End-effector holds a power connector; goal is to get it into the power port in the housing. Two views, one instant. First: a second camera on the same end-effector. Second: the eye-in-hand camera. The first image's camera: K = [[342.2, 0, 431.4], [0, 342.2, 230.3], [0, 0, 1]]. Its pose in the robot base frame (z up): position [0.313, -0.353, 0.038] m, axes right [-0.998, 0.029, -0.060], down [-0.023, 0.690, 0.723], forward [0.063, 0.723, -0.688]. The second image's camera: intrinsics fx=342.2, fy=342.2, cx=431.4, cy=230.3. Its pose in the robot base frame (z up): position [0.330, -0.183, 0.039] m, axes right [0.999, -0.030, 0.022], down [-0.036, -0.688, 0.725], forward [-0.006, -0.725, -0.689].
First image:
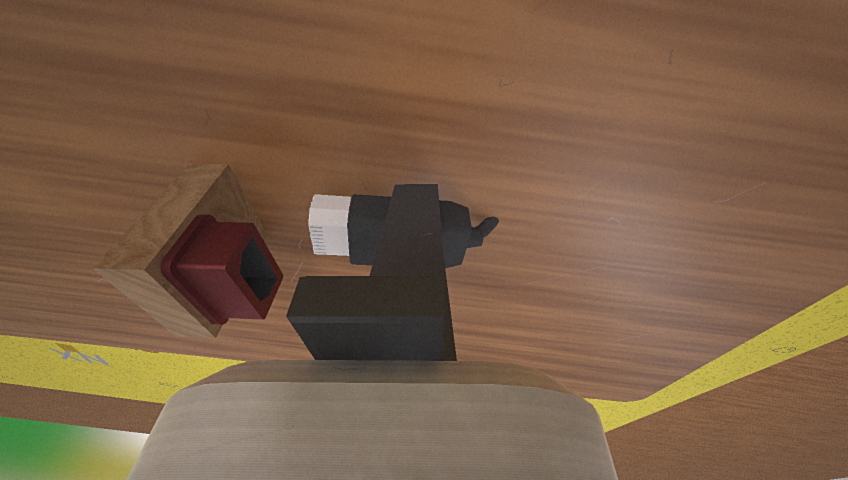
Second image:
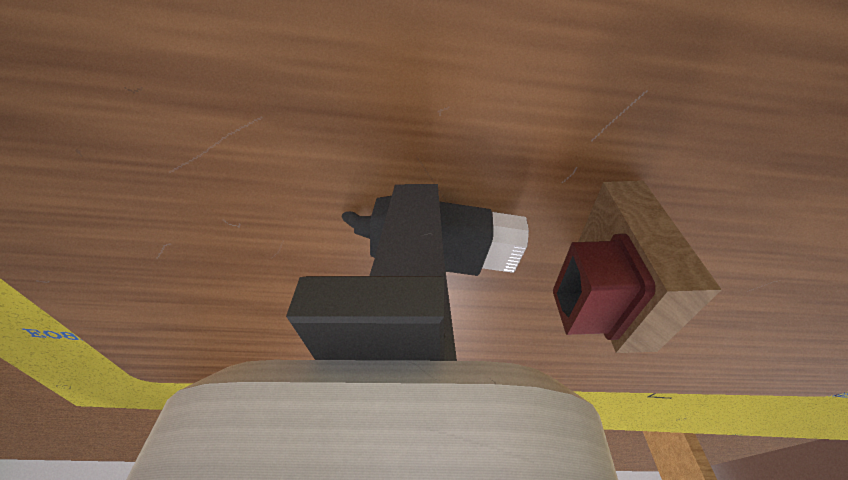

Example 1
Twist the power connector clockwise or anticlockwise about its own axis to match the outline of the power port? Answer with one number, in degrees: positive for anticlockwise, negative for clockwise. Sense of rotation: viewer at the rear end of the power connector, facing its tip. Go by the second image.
0

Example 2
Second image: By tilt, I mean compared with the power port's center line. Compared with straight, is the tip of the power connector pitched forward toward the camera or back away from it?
The tip is pitched back away from the camera.

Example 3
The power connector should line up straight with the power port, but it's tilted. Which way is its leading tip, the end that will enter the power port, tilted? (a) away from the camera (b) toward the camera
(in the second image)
a

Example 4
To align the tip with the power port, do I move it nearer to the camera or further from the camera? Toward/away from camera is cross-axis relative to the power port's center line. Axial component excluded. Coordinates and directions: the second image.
nearer

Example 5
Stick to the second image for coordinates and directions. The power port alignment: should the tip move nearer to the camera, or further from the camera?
nearer
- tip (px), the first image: (314, 228)
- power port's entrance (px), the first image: (258, 272)
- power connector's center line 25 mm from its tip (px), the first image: (390, 232)
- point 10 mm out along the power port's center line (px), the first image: (291, 273)
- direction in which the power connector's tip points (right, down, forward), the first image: [-0.99, -0.06, -0.12]
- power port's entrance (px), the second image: (569, 290)
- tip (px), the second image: (519, 248)
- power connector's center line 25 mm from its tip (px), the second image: (447, 238)
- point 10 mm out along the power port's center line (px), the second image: (536, 291)
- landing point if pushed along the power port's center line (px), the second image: (553, 247)
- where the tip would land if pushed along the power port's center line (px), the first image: (279, 227)

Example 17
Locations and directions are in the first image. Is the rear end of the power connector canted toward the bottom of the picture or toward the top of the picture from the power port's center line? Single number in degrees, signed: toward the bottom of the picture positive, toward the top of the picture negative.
+1

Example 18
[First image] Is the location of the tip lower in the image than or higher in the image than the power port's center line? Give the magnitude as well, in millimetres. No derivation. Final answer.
higher, 14 mm

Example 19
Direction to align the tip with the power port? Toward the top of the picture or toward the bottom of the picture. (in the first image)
down
